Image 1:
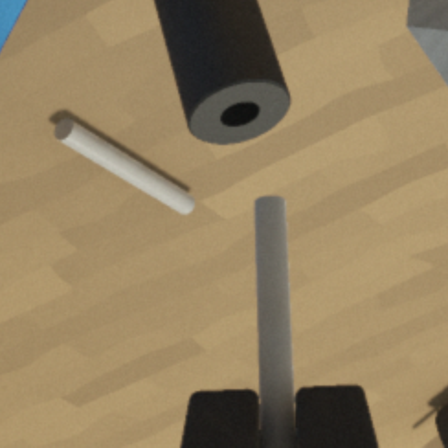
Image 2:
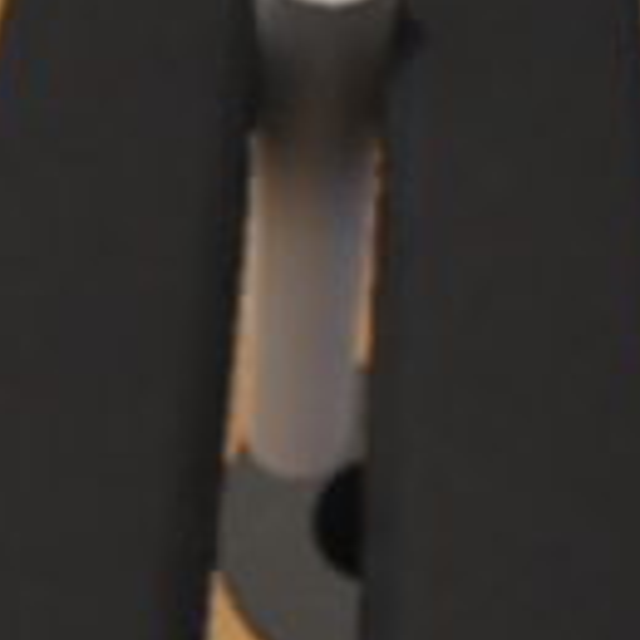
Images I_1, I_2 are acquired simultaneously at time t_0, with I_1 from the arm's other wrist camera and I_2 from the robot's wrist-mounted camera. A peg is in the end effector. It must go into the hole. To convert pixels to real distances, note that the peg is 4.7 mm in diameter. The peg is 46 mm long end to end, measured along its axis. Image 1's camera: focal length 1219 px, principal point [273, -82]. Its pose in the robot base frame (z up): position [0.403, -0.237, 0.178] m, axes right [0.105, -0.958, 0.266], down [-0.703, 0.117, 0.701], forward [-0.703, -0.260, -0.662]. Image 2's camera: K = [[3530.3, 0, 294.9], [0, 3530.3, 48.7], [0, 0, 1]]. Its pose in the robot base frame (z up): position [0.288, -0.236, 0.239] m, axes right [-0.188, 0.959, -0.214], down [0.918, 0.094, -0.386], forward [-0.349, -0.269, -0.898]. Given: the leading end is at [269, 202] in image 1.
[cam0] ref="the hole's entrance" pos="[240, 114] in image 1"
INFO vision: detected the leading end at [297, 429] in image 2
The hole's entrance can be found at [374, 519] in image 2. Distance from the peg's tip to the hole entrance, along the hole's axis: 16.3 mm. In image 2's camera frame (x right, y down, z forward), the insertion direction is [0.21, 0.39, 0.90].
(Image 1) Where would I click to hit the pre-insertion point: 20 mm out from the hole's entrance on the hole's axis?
[274, 225]
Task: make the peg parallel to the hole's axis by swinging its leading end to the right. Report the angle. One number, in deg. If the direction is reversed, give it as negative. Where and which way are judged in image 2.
+14
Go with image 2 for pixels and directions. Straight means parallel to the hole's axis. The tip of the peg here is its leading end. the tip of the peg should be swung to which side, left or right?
right
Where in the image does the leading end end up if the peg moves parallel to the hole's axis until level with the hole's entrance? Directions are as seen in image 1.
[242, 112]
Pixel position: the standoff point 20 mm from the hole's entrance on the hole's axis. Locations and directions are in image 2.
[287, 400]
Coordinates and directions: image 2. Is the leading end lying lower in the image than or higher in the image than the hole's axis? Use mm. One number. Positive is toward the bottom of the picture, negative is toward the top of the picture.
+0.2
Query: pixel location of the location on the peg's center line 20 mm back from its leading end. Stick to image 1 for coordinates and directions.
[274, 337]
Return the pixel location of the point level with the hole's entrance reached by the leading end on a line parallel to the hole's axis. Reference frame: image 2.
[367, 523]
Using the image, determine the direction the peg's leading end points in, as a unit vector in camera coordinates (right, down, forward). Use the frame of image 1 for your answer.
[-0.04, -0.78, 0.62]
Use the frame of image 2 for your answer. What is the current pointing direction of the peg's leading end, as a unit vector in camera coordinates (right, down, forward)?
[-0.02, 0.46, 0.89]
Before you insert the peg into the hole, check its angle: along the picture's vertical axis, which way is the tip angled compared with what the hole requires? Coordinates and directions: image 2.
Down
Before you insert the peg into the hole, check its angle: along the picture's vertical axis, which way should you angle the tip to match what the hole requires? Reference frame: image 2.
Up
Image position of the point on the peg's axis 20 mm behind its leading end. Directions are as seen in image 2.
[309, 251]
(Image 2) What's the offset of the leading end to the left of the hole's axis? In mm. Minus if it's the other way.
+0.4
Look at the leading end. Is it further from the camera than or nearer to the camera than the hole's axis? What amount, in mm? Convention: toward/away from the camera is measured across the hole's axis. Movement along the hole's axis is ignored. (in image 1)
Nearer, 0.2 mm
